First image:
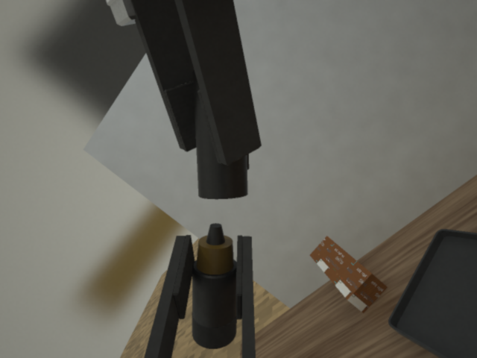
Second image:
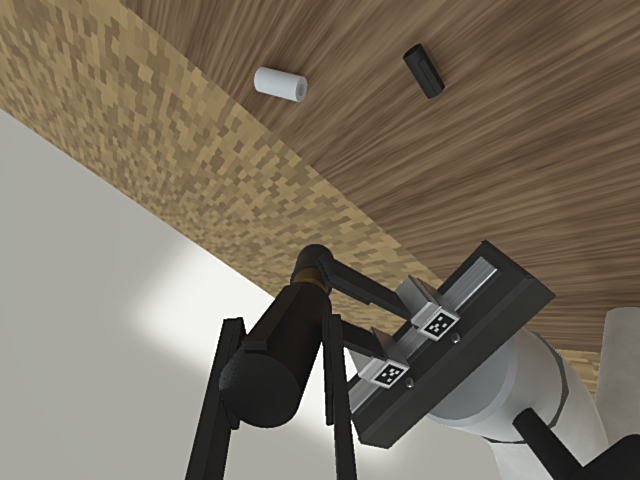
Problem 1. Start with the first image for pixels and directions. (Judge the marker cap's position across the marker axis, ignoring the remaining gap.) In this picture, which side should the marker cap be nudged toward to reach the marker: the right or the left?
It should be nudged toward the left.
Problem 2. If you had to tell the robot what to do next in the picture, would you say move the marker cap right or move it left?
I'd say move it left.
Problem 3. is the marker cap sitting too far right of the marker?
yes
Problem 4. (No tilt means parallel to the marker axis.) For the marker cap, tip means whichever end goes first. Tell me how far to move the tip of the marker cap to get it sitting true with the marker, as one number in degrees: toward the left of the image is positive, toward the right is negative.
3°
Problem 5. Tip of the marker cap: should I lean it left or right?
Left.
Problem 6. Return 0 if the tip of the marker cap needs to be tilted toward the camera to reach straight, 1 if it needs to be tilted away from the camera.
1
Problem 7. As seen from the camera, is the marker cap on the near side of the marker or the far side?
far
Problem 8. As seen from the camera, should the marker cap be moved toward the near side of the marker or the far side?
near
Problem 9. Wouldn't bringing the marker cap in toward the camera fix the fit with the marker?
Yes
